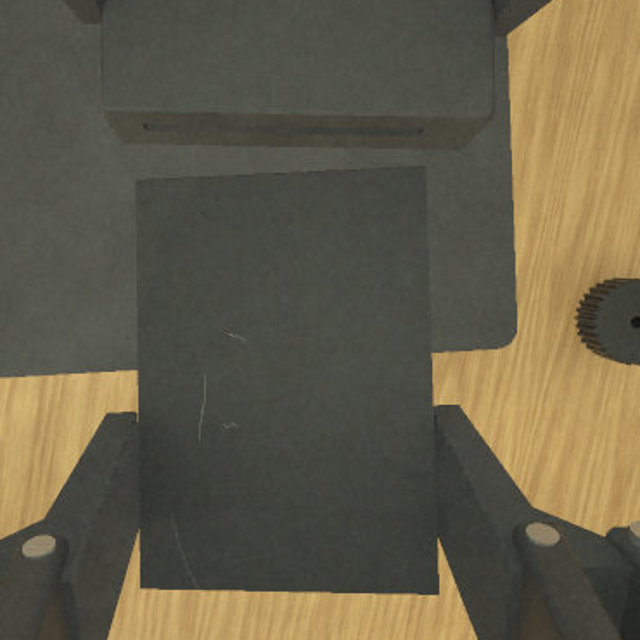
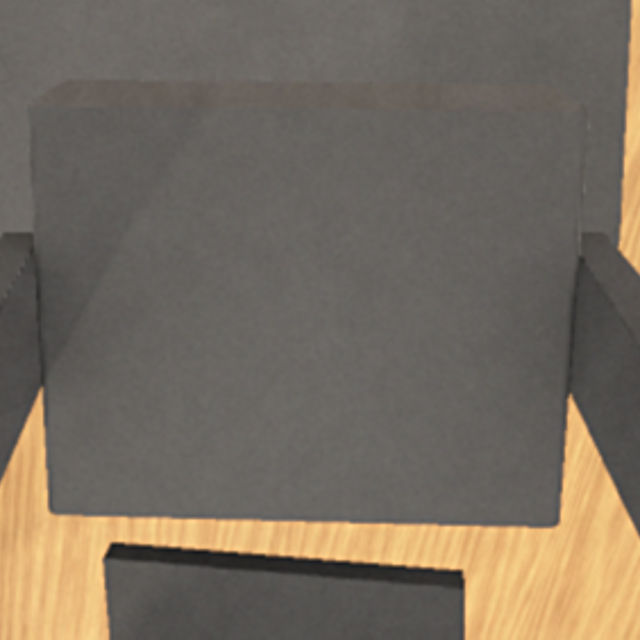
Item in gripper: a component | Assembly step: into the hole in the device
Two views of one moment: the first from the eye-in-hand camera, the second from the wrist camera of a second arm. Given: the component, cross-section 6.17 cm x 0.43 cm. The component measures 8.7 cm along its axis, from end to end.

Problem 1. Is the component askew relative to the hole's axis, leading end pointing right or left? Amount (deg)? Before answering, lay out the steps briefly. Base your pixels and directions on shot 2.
Leading end at (279, 563)
10 mm back along its center line: (281, 614)
If it were straight, that would be at (279, 614)
The difference has a component of 2.2 px right
At about 5.8 px/mm, that's 2.2 / 5.8 = 0.4 mm
Its tail end leans asin(0.4 / 10) = 2° that way, so its leading end points left
Answer: 2° left
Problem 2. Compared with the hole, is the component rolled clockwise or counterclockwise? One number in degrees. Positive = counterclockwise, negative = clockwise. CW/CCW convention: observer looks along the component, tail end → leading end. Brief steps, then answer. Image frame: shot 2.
Across its leading end, its midline runs from (106, 549) to (464, 578)
Matched to the hole, that would run from (100, 564) to (462, 562)
So it's rolled about 7° counterclockwise
Answer: 7
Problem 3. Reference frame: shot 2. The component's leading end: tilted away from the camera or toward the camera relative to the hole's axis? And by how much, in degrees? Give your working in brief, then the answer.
Leading end at (279, 563)
10 mm back along its center line: (281, 614)
If it were straight, that would be at (279, 614)
The difference has a component of 0.7 px away from the camera
At about 4.58 px/mm, that's 0.7 / 4.58 = 0.2 mm
Its tail end leans asin(0.2 / 10) = 1° that way, so its leading end points toward the camera
Answer: 1° toward
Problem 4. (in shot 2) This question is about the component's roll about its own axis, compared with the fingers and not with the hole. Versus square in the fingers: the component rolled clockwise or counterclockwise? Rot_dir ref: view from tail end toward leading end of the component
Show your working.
Across its leading end, its midline runs from (106, 549) to (464, 578)
Square in the fingers, that would run from (100, 564) to (462, 562)
So it's rolled about 7° counterclockwise
Answer: Counterclockwise
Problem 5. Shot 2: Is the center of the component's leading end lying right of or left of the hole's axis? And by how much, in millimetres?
1.1 mm left
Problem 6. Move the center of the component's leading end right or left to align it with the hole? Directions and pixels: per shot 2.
Right
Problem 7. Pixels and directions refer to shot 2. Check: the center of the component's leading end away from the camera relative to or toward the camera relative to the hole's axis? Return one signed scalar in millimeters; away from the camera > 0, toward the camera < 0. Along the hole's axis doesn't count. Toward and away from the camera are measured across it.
-5.0
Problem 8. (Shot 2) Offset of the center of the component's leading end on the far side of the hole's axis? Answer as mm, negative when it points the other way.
-5.0
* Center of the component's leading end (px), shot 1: (278, 175)
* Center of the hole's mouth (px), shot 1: (283, 130)
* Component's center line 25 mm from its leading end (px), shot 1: (280, 291)
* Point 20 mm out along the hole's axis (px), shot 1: (281, 218)
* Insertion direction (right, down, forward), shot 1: [0.02, -1.00, 0.06]
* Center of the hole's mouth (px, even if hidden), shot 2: (286, 483)
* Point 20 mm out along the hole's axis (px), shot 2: (286, 584)
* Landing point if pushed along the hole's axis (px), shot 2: (280, 502)
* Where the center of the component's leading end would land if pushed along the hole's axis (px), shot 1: (279, 122)
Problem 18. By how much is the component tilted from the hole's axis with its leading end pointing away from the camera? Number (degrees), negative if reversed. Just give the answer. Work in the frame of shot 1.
-1
